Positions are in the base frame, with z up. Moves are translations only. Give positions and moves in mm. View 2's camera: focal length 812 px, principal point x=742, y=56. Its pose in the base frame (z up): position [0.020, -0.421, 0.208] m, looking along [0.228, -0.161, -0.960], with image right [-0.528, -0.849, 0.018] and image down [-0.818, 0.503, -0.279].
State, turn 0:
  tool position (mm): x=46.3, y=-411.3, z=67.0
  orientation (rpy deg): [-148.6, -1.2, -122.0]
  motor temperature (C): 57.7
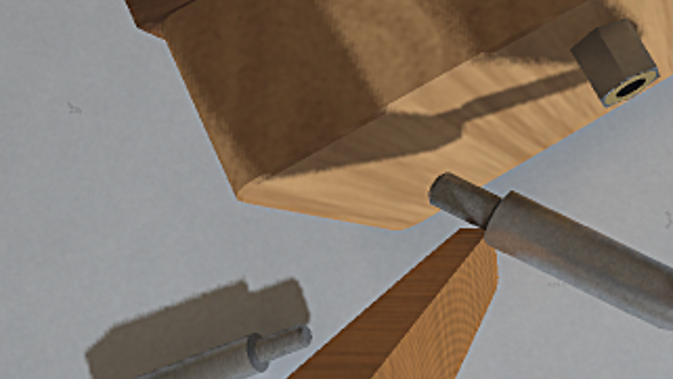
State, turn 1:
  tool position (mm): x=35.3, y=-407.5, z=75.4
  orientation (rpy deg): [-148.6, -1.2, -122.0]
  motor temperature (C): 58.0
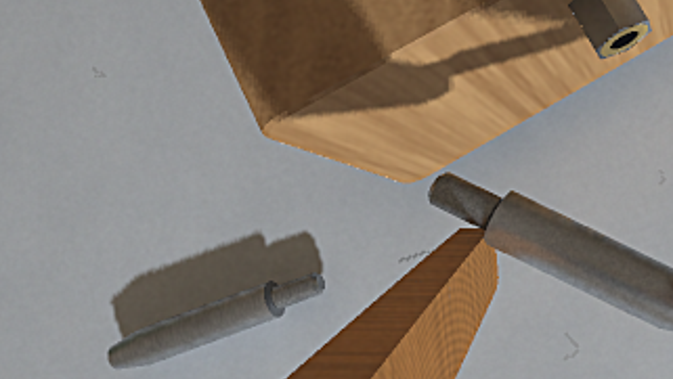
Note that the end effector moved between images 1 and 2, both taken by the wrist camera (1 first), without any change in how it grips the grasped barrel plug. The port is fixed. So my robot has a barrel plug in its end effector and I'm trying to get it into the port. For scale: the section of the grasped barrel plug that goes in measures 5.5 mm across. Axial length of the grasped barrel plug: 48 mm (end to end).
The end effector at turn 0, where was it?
x=46.3, y=-411.3, z=67.0
